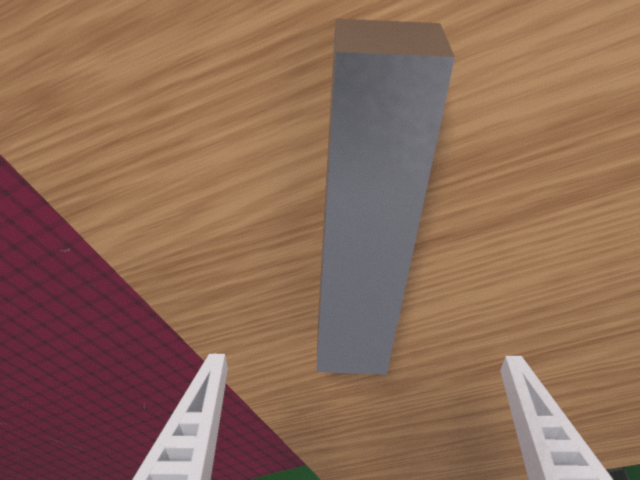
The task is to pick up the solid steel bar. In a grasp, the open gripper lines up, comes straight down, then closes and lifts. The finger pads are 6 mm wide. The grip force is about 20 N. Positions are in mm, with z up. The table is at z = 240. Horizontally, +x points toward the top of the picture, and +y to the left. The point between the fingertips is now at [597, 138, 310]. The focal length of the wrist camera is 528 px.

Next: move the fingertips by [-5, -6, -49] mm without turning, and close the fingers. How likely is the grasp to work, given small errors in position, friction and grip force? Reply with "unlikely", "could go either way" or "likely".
could go either way

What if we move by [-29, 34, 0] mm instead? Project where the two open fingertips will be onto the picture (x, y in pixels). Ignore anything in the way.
[126, 415] and [368, 417]

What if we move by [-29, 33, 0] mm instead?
[130, 416] and [372, 418]
